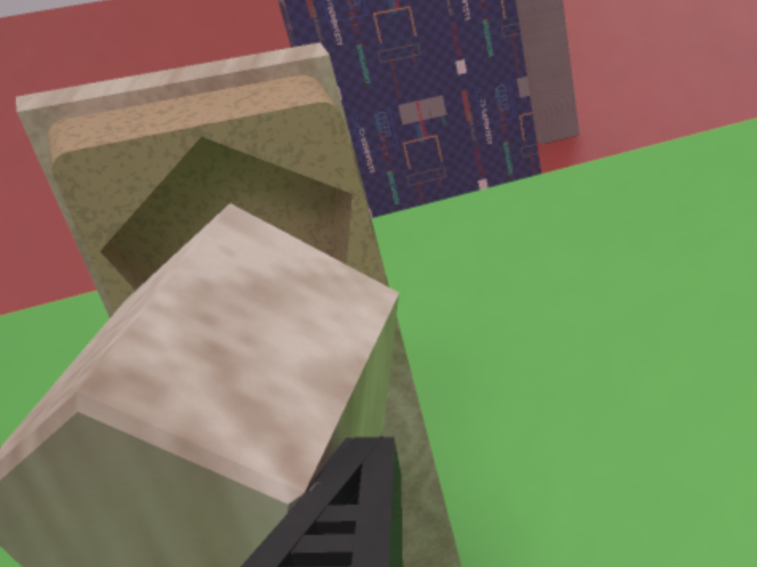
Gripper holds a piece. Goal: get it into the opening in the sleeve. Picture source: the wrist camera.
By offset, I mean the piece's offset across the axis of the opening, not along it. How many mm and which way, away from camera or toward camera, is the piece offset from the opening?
8 mm toward the camera.
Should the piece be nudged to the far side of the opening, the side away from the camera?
Yes
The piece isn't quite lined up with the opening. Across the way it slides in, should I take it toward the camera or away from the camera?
away
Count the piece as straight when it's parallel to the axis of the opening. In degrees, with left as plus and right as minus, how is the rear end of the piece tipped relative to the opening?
+28°
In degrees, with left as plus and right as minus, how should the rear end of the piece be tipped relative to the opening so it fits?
-28°
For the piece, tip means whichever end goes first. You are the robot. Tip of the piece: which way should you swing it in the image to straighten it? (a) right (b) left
b
